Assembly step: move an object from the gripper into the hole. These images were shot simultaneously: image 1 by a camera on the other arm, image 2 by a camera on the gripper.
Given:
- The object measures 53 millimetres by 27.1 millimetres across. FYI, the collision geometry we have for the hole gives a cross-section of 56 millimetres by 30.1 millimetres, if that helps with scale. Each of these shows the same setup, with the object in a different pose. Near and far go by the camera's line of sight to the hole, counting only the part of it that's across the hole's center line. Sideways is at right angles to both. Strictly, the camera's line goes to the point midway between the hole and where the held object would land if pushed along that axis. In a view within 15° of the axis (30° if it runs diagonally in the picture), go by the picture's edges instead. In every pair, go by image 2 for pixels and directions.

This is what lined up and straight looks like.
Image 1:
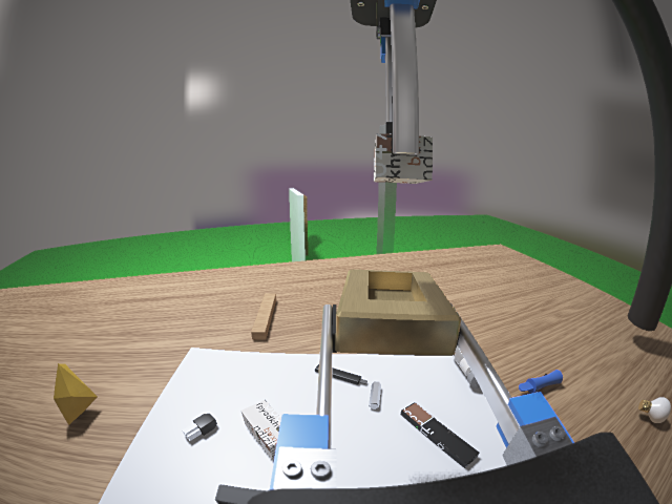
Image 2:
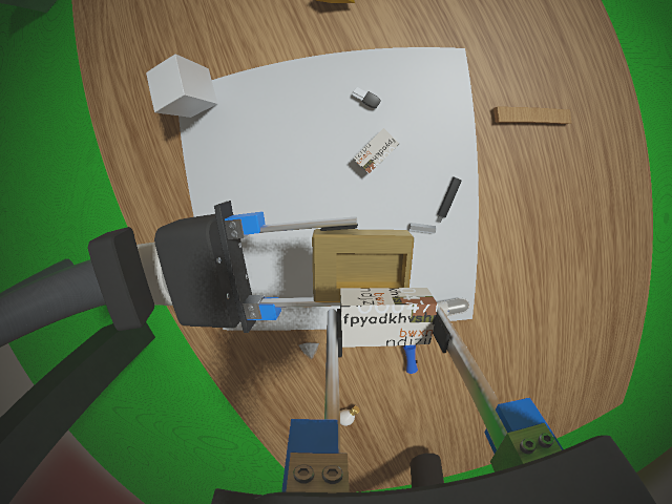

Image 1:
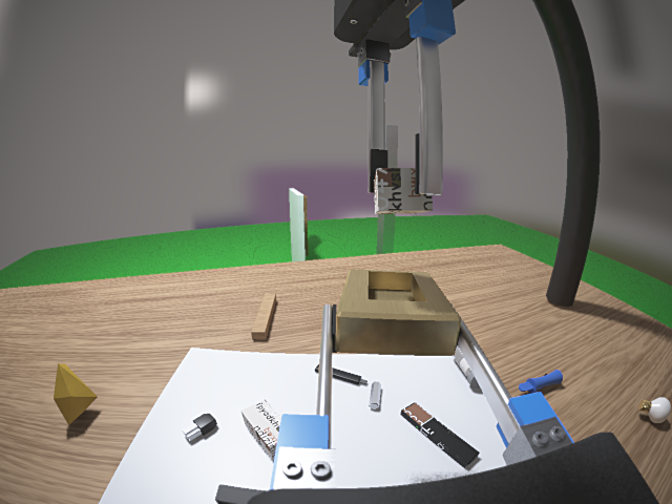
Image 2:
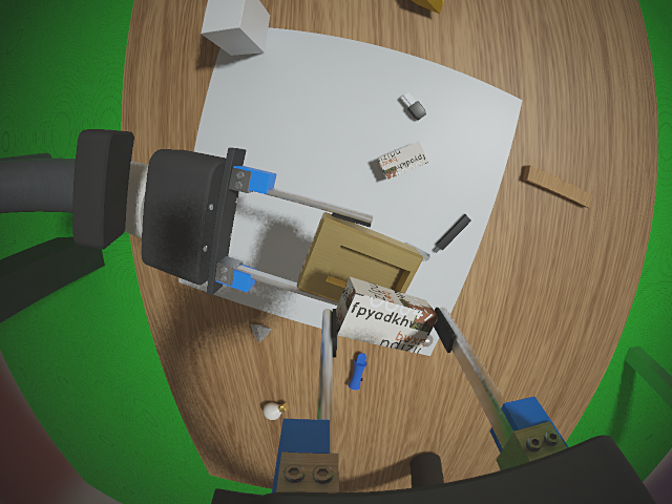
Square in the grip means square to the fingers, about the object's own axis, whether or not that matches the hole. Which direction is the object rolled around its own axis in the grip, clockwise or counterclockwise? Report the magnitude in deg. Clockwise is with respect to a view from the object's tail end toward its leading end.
20.4° clockwise
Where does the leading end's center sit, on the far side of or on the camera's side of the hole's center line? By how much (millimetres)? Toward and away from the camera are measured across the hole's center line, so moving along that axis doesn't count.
4 mm to the far side
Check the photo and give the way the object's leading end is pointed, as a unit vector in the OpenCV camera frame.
[-0.12, -0.34, 0.93]

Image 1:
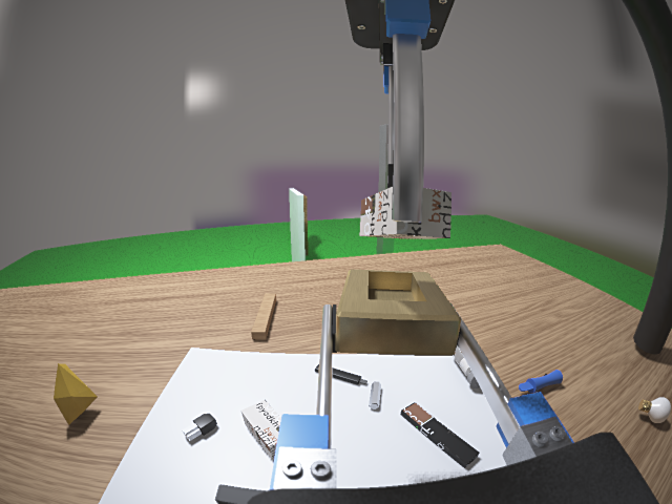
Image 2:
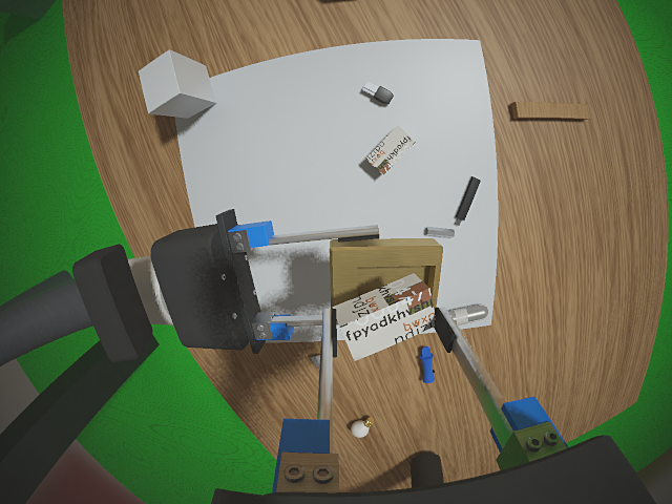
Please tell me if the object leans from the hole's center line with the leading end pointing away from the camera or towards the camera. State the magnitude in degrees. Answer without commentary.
4.5° towards
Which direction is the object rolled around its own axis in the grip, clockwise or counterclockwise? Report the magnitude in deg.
19.8° counterclockwise
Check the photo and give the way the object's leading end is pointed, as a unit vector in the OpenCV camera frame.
[-0.18, -0.36, 0.92]

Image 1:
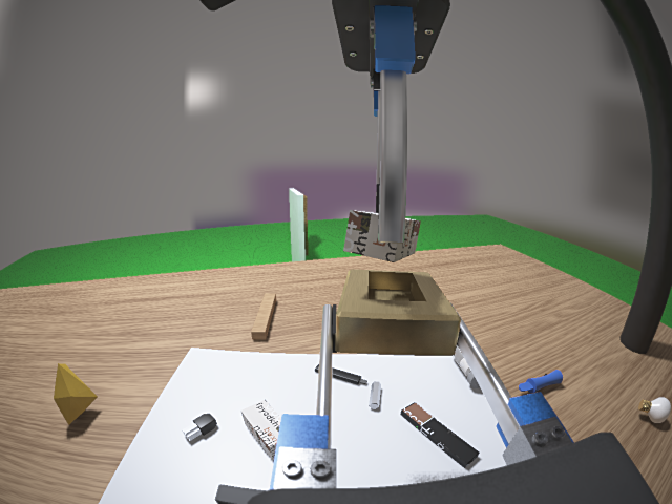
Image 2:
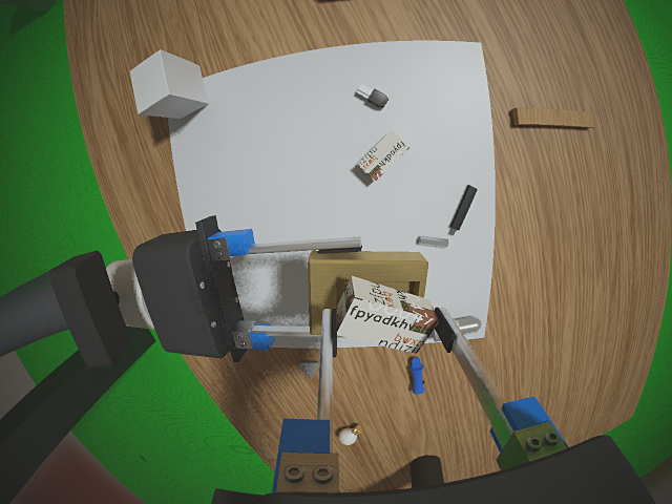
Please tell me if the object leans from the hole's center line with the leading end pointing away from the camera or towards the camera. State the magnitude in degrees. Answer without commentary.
7.9° towards
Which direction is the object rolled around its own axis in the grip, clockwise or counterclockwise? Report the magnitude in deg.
20.3° clockwise
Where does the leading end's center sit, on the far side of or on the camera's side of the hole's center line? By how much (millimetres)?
7 mm to the camera's side
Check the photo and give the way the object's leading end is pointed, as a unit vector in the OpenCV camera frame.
[-0.04, -0.47, 0.88]
